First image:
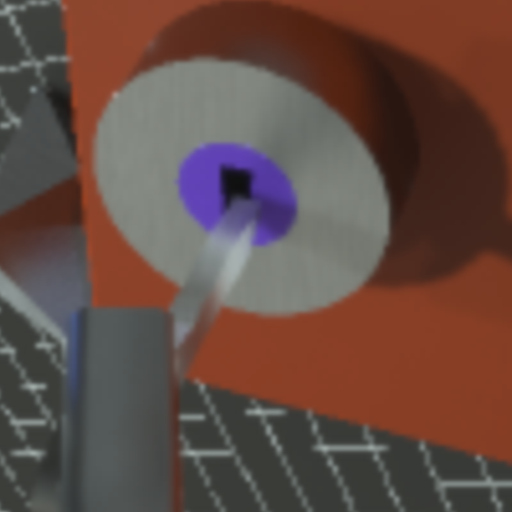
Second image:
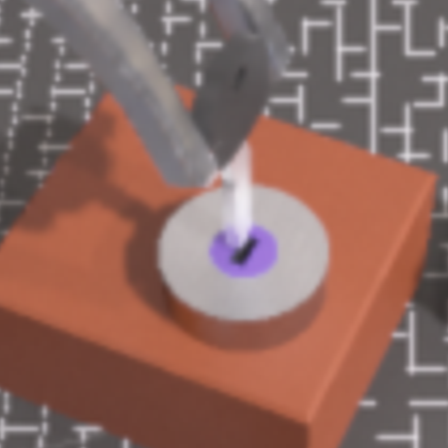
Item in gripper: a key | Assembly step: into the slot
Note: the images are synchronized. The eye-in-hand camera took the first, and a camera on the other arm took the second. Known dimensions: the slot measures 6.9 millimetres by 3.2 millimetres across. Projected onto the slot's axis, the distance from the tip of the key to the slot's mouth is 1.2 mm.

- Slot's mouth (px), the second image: (243, 250)
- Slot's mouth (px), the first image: (236, 195)
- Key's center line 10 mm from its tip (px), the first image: (211, 273)
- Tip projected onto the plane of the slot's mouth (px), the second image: (236, 247)
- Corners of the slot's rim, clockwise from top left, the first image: (221, 164), (252, 170), (252, 226), (221, 219)
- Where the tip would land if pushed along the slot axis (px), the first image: (251, 199)

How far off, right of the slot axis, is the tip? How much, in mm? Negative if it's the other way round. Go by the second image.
-1.3

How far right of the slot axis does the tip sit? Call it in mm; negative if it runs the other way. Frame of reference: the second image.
-1.3

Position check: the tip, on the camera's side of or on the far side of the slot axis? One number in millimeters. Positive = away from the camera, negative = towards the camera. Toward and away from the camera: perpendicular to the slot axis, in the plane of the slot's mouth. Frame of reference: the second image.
+0.8
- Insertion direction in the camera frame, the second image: [-0.02, 0.54, 0.84]
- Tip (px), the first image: (247, 207)
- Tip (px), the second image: (236, 243)
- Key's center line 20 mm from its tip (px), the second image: (233, 169)
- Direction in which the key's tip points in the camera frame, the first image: [0.38, -0.71, 0.59]
